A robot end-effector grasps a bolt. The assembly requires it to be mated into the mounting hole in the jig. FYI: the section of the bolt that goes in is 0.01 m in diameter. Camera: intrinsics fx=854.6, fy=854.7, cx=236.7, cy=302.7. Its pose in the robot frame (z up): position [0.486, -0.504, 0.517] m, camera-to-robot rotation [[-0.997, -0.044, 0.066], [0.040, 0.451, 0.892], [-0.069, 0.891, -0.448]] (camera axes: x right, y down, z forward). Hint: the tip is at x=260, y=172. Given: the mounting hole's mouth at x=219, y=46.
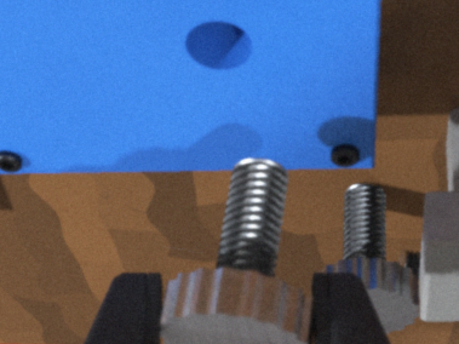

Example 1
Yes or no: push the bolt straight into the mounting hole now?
No. Swing the bolt's rear end 4.3° right and 3.2° to the near side, pivoting on its tip. Shift the bolt 8.6 mm left and 16.5 mm to the near side. Then push it straight in.
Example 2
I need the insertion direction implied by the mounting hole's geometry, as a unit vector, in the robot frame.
[0.00, 0.00, -1.00]
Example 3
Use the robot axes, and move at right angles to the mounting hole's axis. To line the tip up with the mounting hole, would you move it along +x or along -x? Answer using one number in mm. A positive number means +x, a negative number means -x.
7.1
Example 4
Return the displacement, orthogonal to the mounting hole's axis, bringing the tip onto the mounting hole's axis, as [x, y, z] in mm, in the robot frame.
[7.1, -17.2, 0.0]
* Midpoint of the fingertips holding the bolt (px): x=237, y=278
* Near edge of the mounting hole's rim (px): x=220, y=21
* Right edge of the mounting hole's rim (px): x=252, y=49
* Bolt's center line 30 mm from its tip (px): x=235, y=335
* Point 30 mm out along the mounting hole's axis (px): x=202, y=205
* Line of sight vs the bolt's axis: 57.8°
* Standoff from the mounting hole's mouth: 11.7 mm
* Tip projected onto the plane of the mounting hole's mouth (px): x=264, y=117
